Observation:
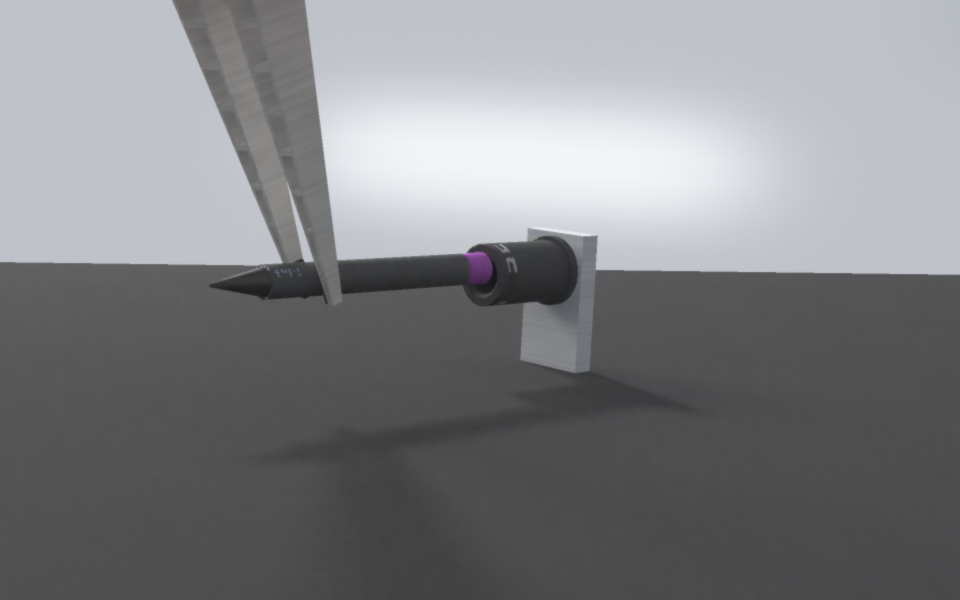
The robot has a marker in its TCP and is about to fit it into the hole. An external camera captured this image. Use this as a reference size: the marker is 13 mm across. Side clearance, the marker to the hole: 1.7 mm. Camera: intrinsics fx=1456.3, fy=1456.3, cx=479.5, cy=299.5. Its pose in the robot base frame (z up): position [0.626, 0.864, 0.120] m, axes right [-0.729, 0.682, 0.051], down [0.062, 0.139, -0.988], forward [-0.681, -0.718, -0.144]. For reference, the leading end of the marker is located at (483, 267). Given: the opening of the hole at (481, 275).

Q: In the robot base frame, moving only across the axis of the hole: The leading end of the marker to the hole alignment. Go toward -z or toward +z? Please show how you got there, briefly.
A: Move toward the bottom of the picture ≈ 2.9 mm, along [0.00, 0.17, -0.99]
Move further from the camera ≈ 5.4 mm, along [0.00, -0.99, -0.17]
z: 2.9 × -0.99 + 5.4 × -0.17 = -3.8 mm
Final answer: -z
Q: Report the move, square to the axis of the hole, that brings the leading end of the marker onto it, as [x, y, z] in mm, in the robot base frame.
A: [0.0, -4.8, -3.8]
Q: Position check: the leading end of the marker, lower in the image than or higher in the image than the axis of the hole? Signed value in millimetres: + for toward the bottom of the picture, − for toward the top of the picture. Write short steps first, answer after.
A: Leading end at (483, 267), hole at (481, 275)
Gap along the axis ≈ 3.8 mm
Pushed straight in, it lands at (489, 267)
Its miss has a component of 7.0 px toward the top of the picture
Scale that way ≈ 2.4 px/mm
Offset = 7.0 / 2.4 = 2.9 mm
Final answer: -2.9
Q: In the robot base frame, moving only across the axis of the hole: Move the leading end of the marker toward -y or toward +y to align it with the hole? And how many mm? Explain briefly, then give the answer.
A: Move toward the bottom of the picture ≈ 2.9 mm, along [0.00, 0.17, -0.99]
Move further from the camera ≈ 5.4 mm, along [0.00, -0.99, -0.17]
y: 2.9 × 0.17 + 5.4 × -0.99 = -4.9 mm
Final answer: -y, 4.9 mm
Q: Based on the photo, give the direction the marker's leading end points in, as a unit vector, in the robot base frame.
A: [-1.00, 0.00, 0.00]
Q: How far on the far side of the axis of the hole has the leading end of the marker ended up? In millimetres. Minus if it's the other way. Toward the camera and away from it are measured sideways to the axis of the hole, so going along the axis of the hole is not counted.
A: -5.4
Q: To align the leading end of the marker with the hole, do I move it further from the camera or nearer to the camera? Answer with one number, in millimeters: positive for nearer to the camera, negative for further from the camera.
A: -5.4
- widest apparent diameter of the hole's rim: 39 px
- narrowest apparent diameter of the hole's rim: 26 px
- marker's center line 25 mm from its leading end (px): (438, 270)
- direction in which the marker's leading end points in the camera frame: [0.73, -0.06, 0.68]
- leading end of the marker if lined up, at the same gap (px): (474, 275)
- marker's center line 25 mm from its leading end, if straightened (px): (438, 270)
